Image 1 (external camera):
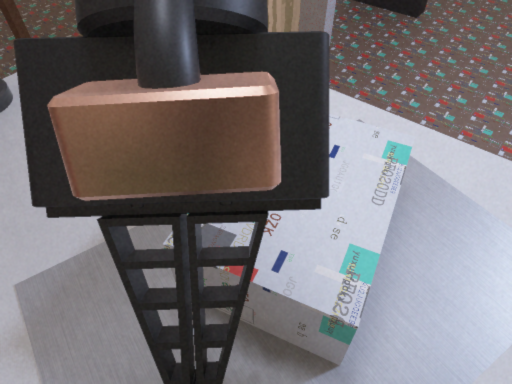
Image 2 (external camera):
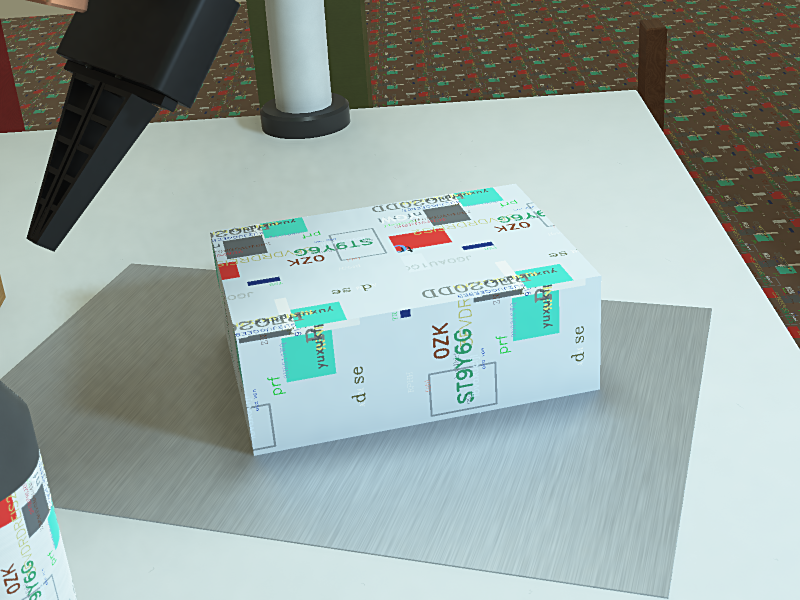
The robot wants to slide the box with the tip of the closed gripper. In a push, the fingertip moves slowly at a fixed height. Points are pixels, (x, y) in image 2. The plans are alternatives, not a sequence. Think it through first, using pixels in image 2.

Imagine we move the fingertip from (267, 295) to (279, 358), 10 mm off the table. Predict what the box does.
Center of mass: (396, 307)
Looking along the push, its line passes 76 mm right of the center of mass.
Pushing on the right turns it counterclockwise.
Answer: It slides, and turns counterclockwise by about 20° (seen from above).

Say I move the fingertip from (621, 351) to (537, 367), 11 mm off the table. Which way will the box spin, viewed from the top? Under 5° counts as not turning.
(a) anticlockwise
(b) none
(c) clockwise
Center of mass: (396, 307)
Looking along the push, its line passes 56 mm left of the center of mass.
Pushing on the left turns it clockwise.
Answer: c

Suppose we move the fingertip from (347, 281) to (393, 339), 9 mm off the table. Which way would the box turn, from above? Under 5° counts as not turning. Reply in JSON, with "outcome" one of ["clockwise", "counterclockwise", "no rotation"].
Center of mass: (396, 307)
The line of the push goes through the center of mass.
That leaves almost no lever to turn it.
Answer: {"outcome": "no rotation"}
